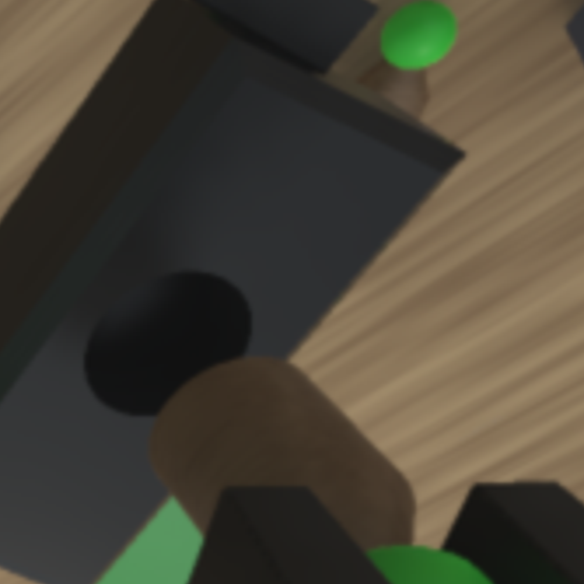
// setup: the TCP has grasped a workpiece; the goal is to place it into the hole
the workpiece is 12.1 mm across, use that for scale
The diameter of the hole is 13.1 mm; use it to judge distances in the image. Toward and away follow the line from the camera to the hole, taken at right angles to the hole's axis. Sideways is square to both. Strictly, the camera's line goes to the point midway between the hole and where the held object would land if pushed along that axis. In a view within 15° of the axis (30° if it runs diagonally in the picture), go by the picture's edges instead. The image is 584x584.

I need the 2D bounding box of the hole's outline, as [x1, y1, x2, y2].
[84, 271, 251, 416]
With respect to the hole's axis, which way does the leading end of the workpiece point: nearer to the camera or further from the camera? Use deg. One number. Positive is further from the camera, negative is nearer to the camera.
-2
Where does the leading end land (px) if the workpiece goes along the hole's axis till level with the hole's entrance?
x=167, y=350
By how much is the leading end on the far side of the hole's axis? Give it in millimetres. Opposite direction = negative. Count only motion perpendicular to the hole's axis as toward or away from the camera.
0
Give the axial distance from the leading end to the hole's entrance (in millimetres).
13
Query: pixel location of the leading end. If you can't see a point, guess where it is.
x=228, y=424
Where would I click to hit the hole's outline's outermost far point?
x=208, y=395
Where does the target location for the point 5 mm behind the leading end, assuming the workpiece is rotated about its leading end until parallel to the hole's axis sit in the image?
x=255, y=457
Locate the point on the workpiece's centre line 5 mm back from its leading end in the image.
x=257, y=458
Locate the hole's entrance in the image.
x=167, y=346
